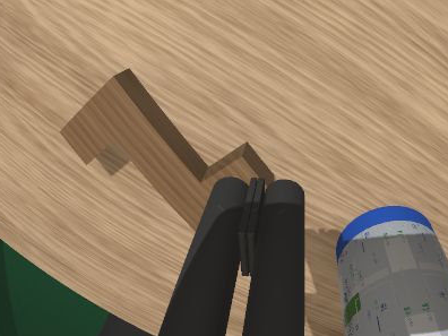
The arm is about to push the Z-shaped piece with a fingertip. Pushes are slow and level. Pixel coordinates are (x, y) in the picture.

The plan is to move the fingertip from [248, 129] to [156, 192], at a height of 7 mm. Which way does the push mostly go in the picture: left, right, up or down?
left

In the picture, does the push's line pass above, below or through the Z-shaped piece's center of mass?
Below it

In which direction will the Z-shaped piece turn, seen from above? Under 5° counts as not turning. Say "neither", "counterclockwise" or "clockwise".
clockwise
